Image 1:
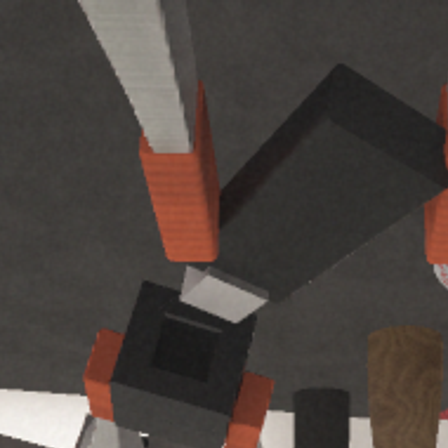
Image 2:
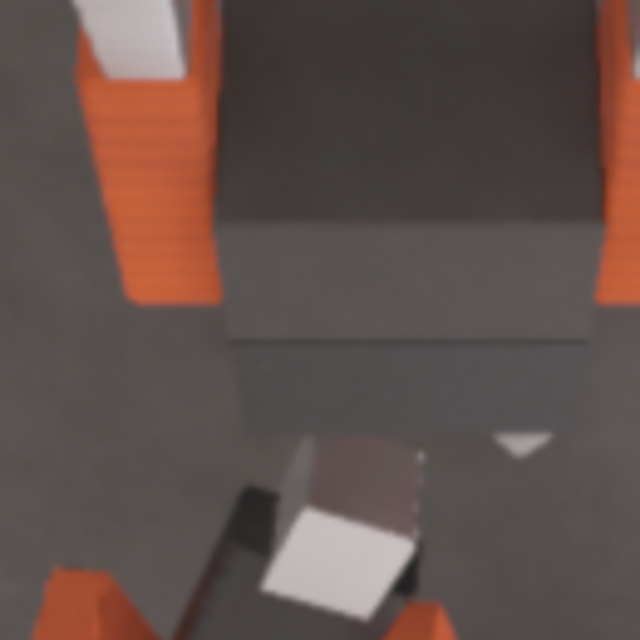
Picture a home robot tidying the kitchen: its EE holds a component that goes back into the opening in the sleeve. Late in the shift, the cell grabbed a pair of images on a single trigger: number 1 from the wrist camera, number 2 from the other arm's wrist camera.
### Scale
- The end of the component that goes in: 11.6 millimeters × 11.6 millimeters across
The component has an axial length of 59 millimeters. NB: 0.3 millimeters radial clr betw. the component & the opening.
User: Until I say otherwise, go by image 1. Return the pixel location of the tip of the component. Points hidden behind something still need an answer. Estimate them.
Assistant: [212, 284]

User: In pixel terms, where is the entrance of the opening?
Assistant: [185, 347]

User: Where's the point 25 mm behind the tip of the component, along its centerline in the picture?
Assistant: [273, 232]

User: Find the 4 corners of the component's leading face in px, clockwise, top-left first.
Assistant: [191, 246], [244, 269], [233, 322], [180, 300]

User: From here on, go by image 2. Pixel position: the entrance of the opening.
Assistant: [409, 301]

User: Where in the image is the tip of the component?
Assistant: [365, 479]

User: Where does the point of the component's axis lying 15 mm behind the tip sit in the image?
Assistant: [316, 563]

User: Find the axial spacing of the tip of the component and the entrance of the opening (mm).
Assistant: 26.7

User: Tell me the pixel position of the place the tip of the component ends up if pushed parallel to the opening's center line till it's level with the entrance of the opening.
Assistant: [357, 297]

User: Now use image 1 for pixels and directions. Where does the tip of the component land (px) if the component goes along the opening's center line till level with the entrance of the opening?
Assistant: [205, 351]

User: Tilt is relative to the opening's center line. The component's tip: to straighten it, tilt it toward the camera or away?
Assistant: Toward, by 8°.

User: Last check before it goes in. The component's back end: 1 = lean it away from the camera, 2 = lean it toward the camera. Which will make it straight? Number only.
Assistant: 1

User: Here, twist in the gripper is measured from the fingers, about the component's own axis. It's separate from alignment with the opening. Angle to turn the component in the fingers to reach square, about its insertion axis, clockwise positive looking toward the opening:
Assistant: -11°

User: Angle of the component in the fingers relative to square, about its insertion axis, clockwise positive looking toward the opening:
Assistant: +11°

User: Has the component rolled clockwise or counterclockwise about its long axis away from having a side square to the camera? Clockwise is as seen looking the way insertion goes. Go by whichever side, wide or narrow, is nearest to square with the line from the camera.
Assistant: counterclockwise

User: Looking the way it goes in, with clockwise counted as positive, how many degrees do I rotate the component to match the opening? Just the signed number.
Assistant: +6

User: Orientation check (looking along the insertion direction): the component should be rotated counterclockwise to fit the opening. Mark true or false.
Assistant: False

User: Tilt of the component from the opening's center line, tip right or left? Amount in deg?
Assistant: 20° left
